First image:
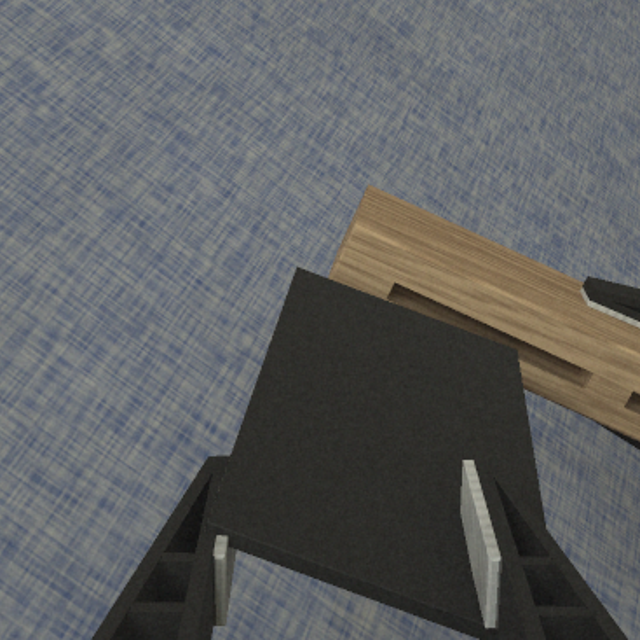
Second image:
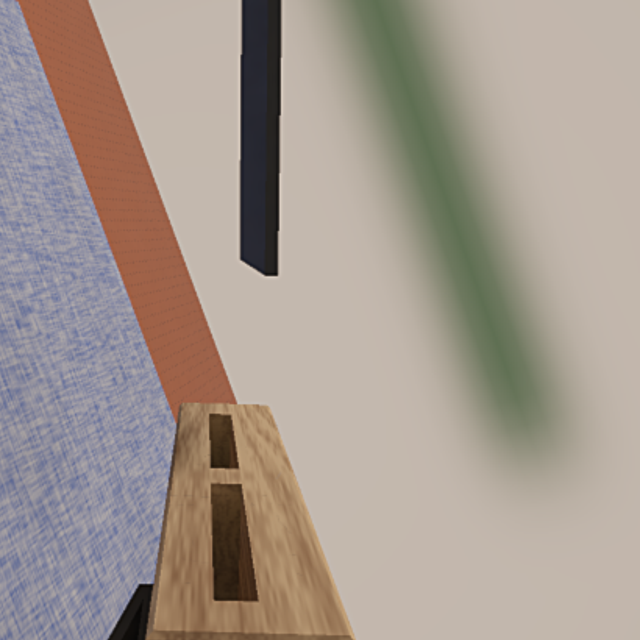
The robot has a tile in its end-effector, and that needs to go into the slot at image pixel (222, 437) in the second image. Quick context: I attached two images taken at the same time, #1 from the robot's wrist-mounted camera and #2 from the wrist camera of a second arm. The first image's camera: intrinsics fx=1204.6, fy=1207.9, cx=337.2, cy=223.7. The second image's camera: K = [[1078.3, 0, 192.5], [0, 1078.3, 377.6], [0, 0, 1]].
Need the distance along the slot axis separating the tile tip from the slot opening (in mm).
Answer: 29.5 mm

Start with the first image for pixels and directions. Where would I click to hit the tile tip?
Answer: [405, 313]

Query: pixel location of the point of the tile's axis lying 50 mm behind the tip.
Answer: [397, 421]

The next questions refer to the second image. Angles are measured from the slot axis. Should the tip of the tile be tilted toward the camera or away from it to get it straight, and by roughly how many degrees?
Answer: Toward the camera, 2°

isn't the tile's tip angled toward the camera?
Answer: no

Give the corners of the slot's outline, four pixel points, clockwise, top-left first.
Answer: [208, 413], [231, 414], [239, 469], [210, 468]

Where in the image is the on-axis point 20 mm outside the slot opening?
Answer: [225, 325]

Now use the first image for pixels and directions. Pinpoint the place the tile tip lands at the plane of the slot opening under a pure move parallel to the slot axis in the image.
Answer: [411, 271]

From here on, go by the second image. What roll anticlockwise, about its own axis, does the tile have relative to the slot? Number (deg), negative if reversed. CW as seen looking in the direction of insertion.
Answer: +3

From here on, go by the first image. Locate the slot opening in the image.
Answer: [489, 335]

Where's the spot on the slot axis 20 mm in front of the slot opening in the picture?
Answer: [491, 367]

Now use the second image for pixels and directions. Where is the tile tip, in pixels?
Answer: [256, 267]

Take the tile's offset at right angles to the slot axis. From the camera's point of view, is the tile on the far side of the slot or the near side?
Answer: The far side

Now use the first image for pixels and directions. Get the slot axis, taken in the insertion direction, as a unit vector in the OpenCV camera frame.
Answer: [0.10, -0.25, 0.96]

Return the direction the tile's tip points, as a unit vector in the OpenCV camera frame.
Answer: [0.08, -0.29, 0.96]

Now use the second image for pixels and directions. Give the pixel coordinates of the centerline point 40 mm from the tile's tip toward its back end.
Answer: [258, 54]

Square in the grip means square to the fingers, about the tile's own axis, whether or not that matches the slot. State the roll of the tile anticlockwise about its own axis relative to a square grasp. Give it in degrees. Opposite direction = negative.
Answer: -19

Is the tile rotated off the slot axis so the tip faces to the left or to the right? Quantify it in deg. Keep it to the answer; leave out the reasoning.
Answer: right, 1 degree

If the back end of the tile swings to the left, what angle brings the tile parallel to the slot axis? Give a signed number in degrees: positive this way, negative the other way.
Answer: -1

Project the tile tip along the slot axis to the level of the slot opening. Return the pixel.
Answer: [251, 416]

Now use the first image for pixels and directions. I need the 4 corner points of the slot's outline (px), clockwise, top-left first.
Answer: [394, 282], [593, 372], [584, 389], [386, 299]

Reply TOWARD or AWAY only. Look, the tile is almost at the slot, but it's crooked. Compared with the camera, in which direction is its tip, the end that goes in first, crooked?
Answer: TOWARD

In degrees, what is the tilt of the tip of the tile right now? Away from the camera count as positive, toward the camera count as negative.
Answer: -2°
